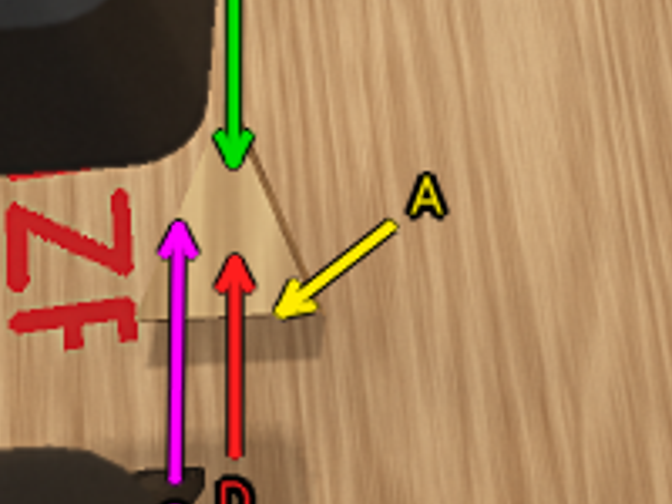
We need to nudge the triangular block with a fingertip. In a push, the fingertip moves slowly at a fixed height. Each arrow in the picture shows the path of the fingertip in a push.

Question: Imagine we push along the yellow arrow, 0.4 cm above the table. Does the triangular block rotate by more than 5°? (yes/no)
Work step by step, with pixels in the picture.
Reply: The push goes from [390, 226] to [281, 311].
In the picture, it goes mostly left.
The center of mass is at [233, 245].
The push's line passes below the center of mass.
Pushing left, below the center of mass, turns it clockwise.
Answer: yes
